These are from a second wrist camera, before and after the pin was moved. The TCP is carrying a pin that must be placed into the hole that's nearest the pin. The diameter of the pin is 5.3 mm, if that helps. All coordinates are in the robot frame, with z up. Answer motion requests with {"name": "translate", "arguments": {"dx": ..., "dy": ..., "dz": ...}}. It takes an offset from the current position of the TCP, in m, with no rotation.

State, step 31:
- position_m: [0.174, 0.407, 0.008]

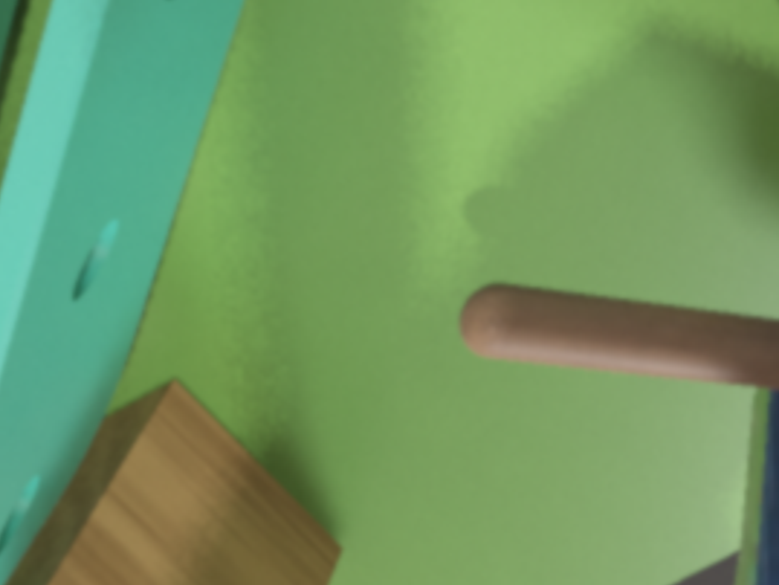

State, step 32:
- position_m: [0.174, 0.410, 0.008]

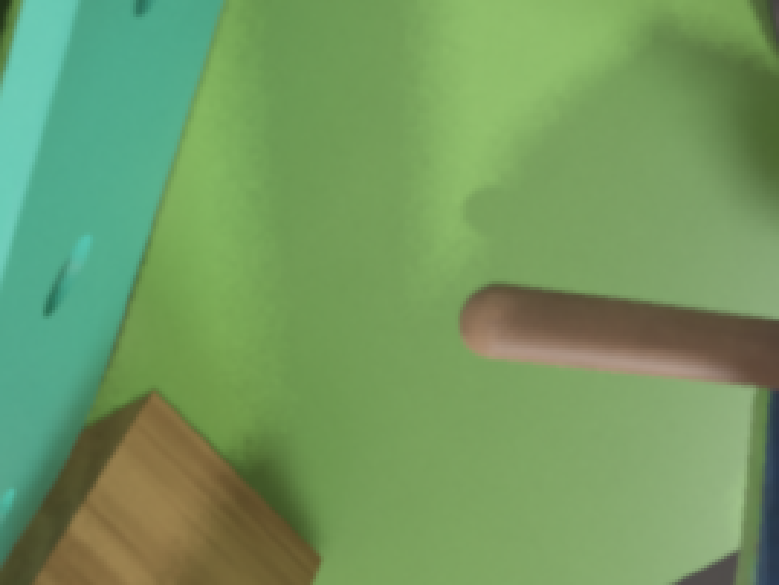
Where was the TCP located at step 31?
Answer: [0.174, 0.407, 0.008]
